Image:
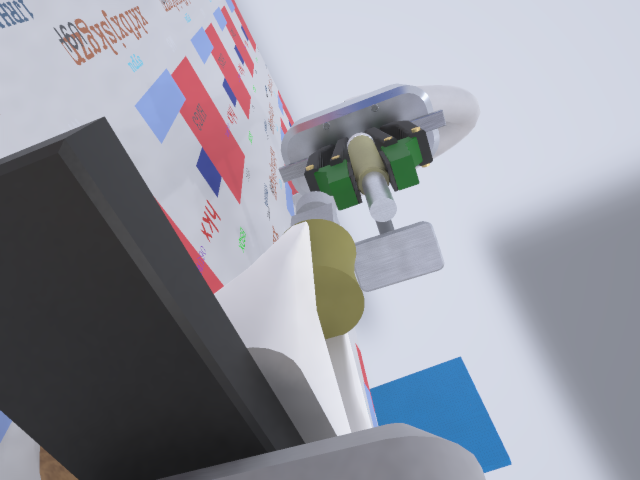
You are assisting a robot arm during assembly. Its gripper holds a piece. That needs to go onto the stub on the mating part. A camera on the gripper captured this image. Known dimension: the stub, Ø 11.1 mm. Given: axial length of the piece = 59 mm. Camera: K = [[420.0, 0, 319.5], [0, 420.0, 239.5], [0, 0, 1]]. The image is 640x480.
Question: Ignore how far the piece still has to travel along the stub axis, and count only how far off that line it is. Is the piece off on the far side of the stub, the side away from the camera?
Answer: No
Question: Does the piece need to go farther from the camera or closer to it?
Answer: Farther from the camera, by 10 mm.
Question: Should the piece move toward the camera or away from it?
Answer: away
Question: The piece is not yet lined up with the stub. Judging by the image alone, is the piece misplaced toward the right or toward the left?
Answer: Toward the left
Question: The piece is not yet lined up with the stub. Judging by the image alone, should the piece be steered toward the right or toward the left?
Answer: Toward the right
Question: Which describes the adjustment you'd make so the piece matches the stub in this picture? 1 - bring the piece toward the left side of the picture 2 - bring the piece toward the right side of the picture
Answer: 2
